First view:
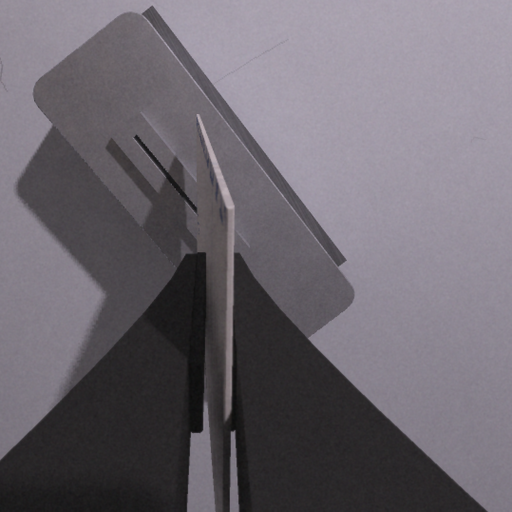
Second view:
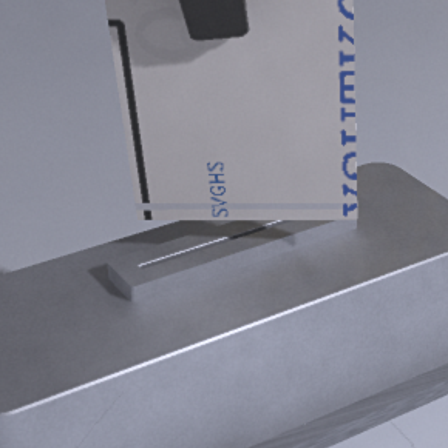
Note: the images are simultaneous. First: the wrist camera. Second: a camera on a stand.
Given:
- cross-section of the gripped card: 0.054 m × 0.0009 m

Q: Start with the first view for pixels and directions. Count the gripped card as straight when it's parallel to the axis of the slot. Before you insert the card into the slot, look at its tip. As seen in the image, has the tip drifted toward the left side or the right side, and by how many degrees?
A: The left side, 3 degrees
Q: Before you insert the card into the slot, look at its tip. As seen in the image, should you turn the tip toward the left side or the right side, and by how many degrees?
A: The right side, 3 degrees
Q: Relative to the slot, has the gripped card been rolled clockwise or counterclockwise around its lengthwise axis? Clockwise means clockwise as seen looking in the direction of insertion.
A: clockwise
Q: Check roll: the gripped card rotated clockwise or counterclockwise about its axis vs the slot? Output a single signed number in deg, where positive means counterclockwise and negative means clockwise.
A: -38
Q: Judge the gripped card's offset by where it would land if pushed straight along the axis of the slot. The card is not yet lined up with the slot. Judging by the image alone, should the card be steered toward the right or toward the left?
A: Toward the left
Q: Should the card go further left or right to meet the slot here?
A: left
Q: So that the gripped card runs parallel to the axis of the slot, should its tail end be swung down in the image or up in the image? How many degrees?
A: up, 4°
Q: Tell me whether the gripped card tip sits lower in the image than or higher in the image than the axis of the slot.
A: higher
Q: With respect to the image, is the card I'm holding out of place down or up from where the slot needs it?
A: up
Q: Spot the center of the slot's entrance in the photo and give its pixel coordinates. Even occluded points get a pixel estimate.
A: [182, 194]
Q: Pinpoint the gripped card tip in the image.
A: [198, 192]
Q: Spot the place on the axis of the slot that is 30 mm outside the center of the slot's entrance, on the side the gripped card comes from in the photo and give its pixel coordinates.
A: [176, 221]
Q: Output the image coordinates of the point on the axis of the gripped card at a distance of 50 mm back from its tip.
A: [207, 267]
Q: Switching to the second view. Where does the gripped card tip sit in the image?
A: [247, 219]
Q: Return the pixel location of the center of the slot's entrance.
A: [237, 235]
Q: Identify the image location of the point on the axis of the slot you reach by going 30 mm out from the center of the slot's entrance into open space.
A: [237, 129]
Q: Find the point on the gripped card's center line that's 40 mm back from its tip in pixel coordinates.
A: [234, 72]
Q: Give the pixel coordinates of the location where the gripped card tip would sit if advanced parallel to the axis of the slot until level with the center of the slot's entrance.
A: [247, 248]
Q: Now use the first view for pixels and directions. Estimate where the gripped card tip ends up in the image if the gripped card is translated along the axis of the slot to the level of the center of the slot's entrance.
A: [198, 186]
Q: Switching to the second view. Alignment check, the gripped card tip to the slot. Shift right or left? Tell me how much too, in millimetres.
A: left, 2.4 mm
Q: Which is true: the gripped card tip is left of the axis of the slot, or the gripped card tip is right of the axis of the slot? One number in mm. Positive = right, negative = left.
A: 2.4
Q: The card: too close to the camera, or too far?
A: Too close
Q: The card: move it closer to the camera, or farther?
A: Farther
